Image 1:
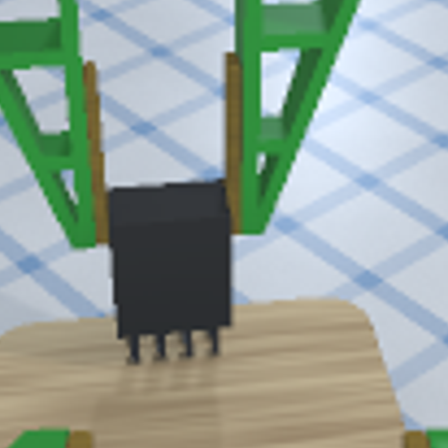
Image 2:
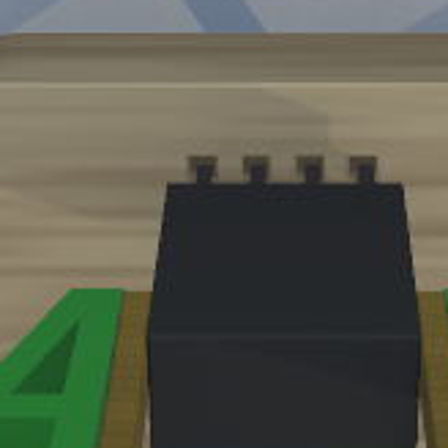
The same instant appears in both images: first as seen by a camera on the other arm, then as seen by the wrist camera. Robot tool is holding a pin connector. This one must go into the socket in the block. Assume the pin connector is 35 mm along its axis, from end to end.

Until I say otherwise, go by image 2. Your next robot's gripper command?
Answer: It's lined up and straight, so push it straight in.
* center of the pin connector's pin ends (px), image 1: [173, 347]
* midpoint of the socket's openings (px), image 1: [172, 347]
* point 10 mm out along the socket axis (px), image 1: [170, 307]
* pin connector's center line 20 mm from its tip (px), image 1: [170, 265]
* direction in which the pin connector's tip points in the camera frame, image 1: [0.00, 0.74, 0.67]
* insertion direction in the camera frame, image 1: [-0.01, 0.74, 0.67]
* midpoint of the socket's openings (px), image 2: [282, 193]
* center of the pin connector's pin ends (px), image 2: [285, 196]
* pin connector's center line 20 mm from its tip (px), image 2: [284, 302]
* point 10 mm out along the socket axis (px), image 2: [282, 243]
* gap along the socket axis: 0.2 mm
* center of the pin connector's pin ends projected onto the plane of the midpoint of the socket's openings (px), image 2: [285, 195]
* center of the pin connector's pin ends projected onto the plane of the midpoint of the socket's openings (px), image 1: [173, 347]
